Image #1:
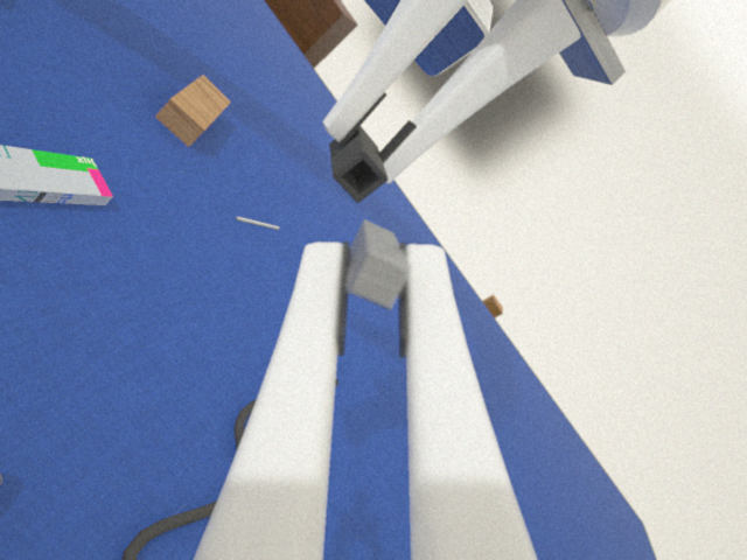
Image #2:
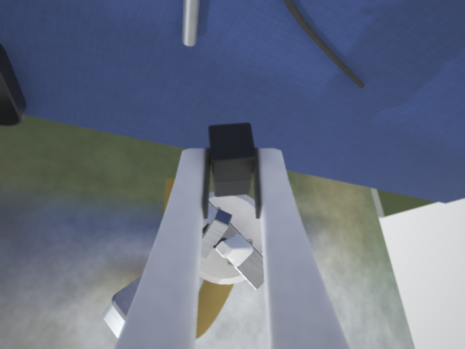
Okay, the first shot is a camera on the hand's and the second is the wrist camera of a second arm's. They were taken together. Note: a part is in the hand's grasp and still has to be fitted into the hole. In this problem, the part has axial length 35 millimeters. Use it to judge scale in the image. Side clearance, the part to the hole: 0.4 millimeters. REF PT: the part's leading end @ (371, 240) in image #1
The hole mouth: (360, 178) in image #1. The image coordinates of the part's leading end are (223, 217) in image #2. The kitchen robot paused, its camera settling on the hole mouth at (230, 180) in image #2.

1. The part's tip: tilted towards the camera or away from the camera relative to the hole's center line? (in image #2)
away
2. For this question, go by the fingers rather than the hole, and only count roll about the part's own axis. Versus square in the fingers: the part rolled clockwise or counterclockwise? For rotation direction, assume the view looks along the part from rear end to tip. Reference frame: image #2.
clockwise
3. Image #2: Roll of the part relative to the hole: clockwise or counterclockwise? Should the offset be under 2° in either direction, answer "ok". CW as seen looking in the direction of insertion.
counterclockwise
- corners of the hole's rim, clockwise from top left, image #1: (341, 177), (363, 159), (380, 179), (358, 195)
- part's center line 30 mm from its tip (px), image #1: (377, 272)
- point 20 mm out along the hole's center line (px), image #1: (368, 213)
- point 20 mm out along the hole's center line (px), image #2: (229, 202)
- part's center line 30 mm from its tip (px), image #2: (204, 246)
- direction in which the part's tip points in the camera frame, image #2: [0.36, -0.62, -0.70]
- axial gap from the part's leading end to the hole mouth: 36 mm
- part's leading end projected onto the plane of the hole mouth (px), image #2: (223, 182)
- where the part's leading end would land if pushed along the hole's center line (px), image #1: (357, 170)
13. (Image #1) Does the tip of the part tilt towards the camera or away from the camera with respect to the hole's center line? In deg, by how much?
away, 24°
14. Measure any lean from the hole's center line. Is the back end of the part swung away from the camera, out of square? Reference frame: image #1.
No
